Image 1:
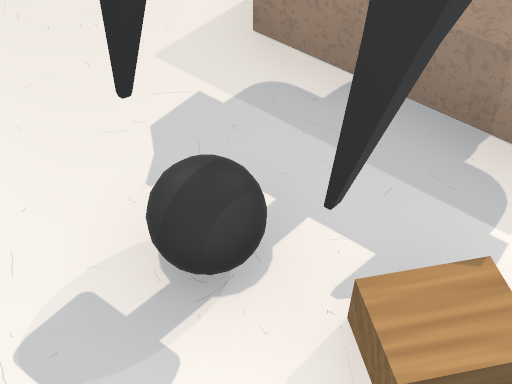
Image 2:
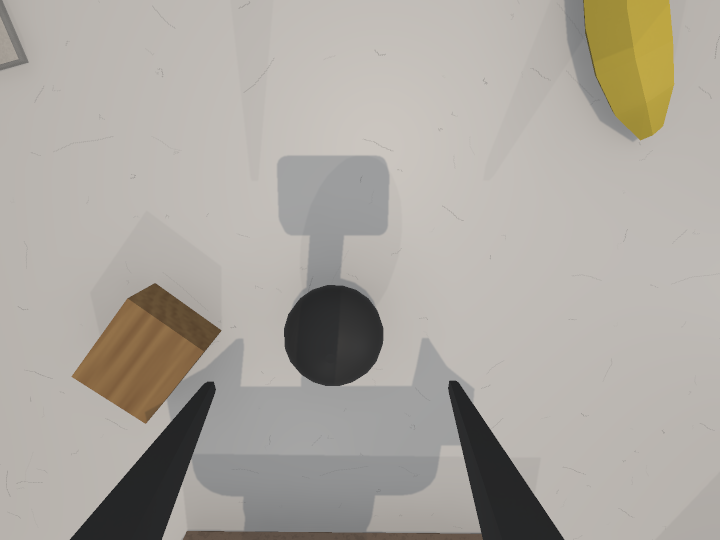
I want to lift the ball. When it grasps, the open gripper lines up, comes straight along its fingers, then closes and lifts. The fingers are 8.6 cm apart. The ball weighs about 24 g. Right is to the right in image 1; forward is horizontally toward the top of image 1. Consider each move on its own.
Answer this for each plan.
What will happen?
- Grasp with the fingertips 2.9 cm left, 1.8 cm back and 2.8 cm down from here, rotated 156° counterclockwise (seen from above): The fingers miss it, and close on air.
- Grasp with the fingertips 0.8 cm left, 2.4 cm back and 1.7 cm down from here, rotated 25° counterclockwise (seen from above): It slips out as the fingers close.
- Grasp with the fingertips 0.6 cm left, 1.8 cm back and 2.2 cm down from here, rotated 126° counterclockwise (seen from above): It's held firmly, and lifts cleanly.
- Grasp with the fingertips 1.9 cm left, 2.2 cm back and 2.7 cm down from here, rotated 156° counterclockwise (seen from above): A finger catches its edge, and pushes it aside.
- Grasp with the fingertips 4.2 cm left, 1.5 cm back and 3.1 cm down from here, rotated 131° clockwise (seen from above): A finger hits the ball on the way in.
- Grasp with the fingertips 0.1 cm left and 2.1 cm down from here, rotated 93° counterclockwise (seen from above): It's held firmly, and lifts cleanly.
